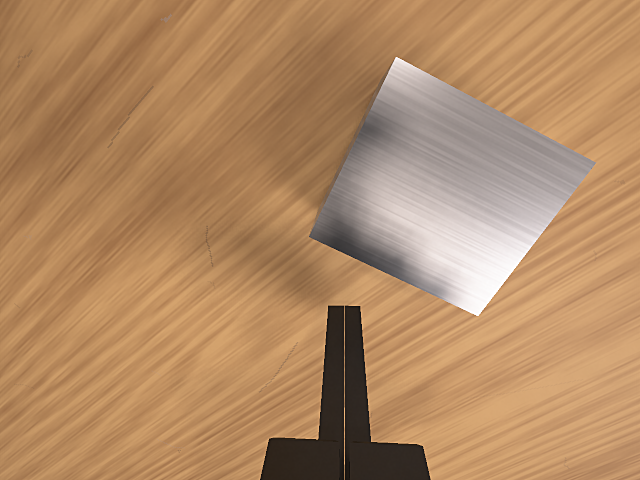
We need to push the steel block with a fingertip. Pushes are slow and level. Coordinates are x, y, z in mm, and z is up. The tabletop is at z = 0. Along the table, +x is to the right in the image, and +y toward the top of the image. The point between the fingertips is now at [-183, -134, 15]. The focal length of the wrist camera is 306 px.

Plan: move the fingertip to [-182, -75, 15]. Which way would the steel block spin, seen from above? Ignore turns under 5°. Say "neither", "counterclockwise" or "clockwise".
clockwise

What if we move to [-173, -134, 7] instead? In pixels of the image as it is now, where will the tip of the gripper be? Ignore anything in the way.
[367, 314]

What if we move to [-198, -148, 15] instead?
[309, 350]

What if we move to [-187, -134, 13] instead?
[336, 322]

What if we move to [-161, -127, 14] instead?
[401, 309]

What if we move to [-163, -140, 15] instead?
[392, 340]
